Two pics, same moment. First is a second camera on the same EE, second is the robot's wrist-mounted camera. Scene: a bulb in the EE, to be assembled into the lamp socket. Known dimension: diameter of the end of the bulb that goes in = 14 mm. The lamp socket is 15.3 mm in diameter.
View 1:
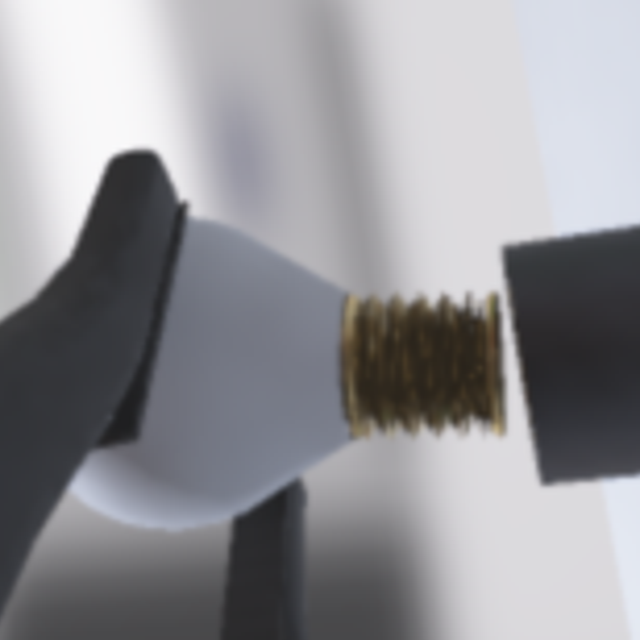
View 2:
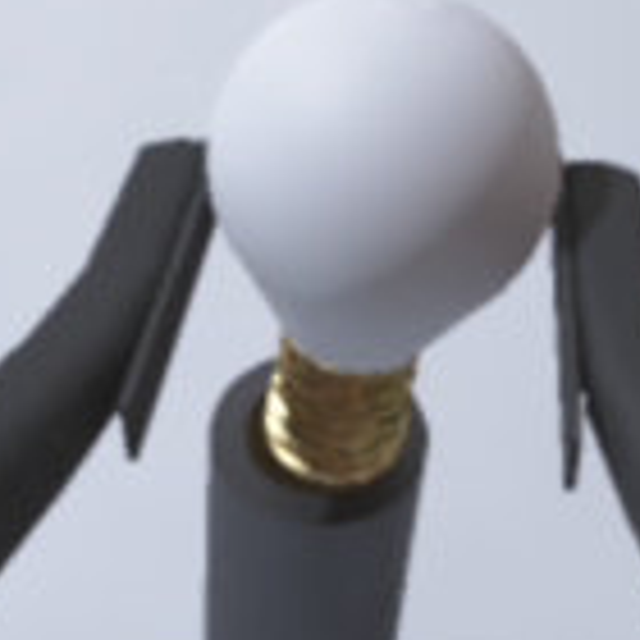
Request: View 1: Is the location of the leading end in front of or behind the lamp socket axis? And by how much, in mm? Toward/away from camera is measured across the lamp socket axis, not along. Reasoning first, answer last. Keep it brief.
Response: View 1: leading end at (503, 363), lamp socket at (520, 363)
View 2: leading end at (333, 433), lamp socket at (319, 430)
Let g be the gap along the axis, d the offset away from view 1's camera, and s the offset downward in view 1
s ≈ -0.2 mm
In view 1 it looks 1.5 mm out along the axis: 1.0 g + 0.02 d = 1.5
In view 2 it looks 1.4 mm across the axis (right is positive): -0.59 d - 0.81 s = 1.4
Solving: g = 1.5 mm, d = -2.1 mm
Final answer: In front, 2.1 mm
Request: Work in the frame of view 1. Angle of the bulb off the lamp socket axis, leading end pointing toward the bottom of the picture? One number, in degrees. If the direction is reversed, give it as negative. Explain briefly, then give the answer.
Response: Leading end at (503, 363)
30 mm back along its center line: (192, 368)
If it were straight, that would be at (191, 402)
The difference has a component of 33.9 px toward the top of the picture
At about 10.22 px/mm, that's 33.9 / 10.22 = 3.3 mm
Its back end leans asin(3.3 / 30) = 6° that way, so its leading end points toward the bottom of the picture
Final answer: 6
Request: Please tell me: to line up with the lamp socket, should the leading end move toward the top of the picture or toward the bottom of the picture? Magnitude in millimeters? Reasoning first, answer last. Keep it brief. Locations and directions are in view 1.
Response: Leading end at (503, 363), lamp socket at (520, 363)
Gap along the axis ≈ 1.5 mm
Pushed straight in, it lands at (520, 361)
Its miss has a component of 2.2 px toward the top of the picture
Scale that way ≈ 10.99 px/mm
Offset = 2.2 / 10.99 = 0.2 mm
Final answer: Down, 0.2 mm
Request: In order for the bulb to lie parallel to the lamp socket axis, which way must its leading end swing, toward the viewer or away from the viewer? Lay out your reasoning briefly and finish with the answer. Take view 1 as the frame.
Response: If it were straight, the bulb would be seen about 89° from end-on
It's seen about 92° from end-on
Its back end leans 92 - 89 = 3° away from the viewer, so its leading end points toward the viewer
Final answer: Away
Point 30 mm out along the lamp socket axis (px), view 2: (342, 194)
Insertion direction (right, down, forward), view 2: [-0.11, 0.86, 0.49]
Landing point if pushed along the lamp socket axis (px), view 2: (332, 444)
